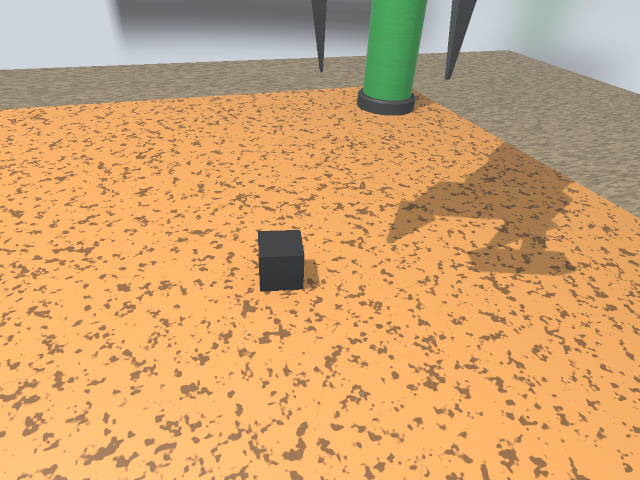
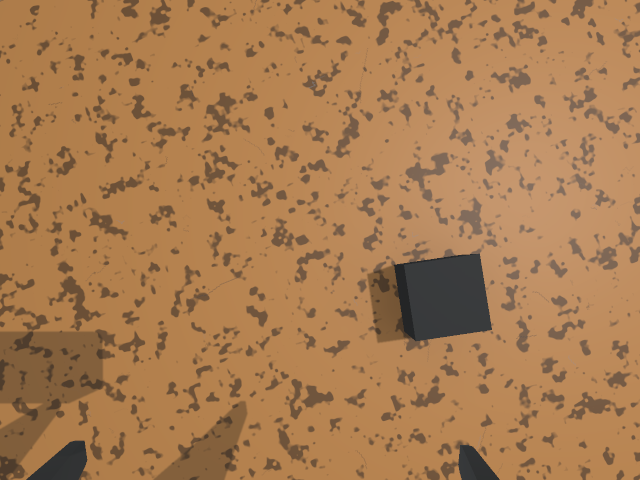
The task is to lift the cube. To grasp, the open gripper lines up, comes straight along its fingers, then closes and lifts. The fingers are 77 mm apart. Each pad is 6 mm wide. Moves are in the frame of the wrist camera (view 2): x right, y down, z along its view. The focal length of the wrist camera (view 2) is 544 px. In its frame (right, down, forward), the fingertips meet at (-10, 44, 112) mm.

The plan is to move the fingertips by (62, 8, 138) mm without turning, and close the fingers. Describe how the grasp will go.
The fingers miss it, and close on air.

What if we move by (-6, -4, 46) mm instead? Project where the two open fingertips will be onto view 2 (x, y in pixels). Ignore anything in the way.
(135, 373) and (399, 376)

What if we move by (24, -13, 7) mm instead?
(209, 376) and (560, 380)

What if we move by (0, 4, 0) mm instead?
(85, 467) and (459, 472)

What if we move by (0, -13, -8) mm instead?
(68, 400) and (469, 405)

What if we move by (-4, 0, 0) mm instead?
(64, 450) and (437, 454)

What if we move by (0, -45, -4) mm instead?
(76, 230) and (464, 234)
